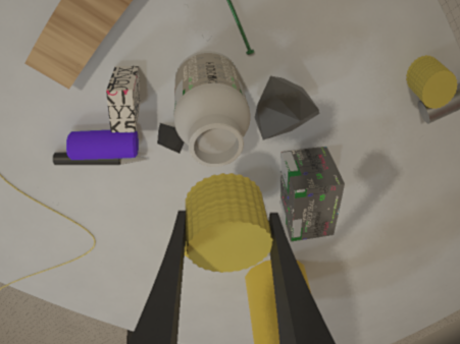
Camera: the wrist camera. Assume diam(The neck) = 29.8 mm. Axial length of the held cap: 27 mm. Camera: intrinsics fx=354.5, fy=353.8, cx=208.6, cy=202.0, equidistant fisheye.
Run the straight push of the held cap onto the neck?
Yes. It's lined up and straight, so push it straight on.
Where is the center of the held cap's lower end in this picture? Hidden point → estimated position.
(223, 201)
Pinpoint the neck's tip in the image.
(216, 146)
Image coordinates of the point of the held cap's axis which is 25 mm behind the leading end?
(229, 246)
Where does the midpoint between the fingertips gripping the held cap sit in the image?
(227, 220)
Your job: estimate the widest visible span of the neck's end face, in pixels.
53 px
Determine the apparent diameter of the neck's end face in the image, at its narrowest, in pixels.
42 px
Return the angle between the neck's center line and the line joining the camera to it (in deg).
38°
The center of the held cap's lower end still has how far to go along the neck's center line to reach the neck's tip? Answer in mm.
41.2 mm
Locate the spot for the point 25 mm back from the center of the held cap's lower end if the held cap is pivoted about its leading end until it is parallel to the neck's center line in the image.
(229, 246)
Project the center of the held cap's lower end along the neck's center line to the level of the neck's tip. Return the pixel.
(216, 146)
